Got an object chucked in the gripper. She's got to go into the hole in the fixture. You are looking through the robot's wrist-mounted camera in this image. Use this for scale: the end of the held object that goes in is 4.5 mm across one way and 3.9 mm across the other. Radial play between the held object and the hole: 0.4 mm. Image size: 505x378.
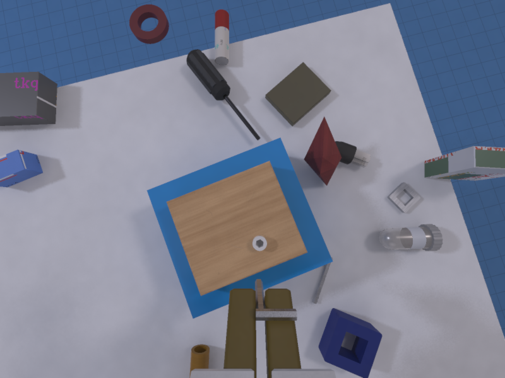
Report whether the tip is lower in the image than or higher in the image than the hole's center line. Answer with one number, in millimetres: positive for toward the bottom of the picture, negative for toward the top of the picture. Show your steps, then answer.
Tip at (258, 282), hole at (259, 243)
Gap along the axis ≈ 7.2 mm
Pushed straight in, it lands at (258, 278)
Its miss has a component of 35.3 px toward the bottom of the picture
Scale that way ≈ 1.62 px/mm
Offset = 35.3 / 1.62 = 21.8 mm
Answer: 21.8
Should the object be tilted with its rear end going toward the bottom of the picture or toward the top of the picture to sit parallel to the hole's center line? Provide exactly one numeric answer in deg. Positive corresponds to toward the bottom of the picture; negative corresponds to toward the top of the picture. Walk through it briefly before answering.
Tip at (258, 282)
30 mm back along its center line: (260, 302)
If it were straight, that would be at (259, 300)
The difference has a component of 2.6 px toward the bottom of the picture
At about 2.18 px/mm, that's 2.6 / 2.18 = 1.2 mm
Its rear end leans asin(1.2 / 30) = 2° that way, so its tip points toward the top of the picture
Answer: -2
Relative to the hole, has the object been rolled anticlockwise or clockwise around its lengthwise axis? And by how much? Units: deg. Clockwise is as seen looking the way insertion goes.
Unclear from this view: probably between 27 degrees clockwise and 6 degrees anticlockwise. I'd look again from closer, or from another side.
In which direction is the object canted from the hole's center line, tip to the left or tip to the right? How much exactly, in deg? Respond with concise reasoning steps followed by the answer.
Tip at (258, 282)
30 mm back along its center line: (260, 302)
If it were straight, that would be at (259, 300)
The difference has a component of 1.0 px to the right
At about 2.11 px/mm, that's 1.0 / 2.11 = 0.5 mm
Its rear end leans asin(0.5 / 30) = 1° that way, so its tip points to the left
Answer: left, 1 degree
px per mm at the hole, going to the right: 1.6
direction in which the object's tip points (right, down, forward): [0.00, 0.05, 1.00]
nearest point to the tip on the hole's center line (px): (259, 245)
